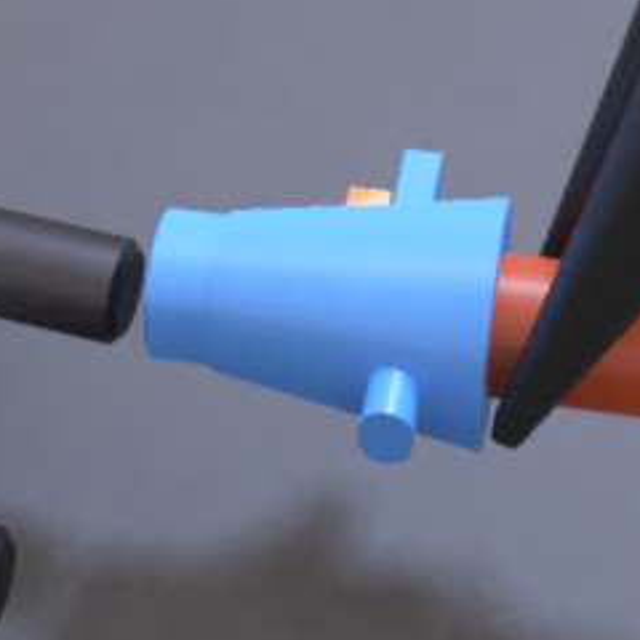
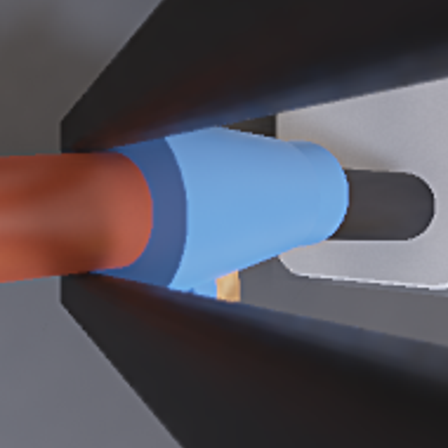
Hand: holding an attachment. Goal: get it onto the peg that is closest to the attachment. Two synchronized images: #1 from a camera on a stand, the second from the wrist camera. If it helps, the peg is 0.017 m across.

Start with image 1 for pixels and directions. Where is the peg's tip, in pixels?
[131, 294]
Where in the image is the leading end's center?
[160, 283]
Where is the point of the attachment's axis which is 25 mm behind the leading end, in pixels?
[321, 303]
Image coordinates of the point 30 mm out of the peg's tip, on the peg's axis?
[317, 338]
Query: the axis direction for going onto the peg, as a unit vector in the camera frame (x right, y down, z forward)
[-0.96, -0.22, 0.19]
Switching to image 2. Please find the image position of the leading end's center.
[299, 193]
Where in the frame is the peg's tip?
[293, 202]
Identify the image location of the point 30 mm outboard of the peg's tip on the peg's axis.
[190, 198]
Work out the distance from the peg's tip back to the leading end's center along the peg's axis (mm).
5.4 mm
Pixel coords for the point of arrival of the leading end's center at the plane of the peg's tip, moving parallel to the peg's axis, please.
[316, 194]
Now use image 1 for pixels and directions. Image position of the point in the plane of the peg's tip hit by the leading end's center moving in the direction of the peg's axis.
[127, 275]
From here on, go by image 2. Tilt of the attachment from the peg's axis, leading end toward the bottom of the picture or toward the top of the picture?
up
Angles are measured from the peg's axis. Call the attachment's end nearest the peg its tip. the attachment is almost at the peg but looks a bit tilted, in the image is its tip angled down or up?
its tip is angled up.
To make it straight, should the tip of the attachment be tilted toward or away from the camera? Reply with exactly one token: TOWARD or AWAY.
TOWARD
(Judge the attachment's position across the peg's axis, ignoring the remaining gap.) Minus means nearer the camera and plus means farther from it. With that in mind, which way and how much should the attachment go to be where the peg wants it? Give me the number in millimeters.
+6.0 mm
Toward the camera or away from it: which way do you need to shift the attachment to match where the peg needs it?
Away
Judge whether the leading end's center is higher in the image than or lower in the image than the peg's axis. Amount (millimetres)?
higher, 2.1 mm
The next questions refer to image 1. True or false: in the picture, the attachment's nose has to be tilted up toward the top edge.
True
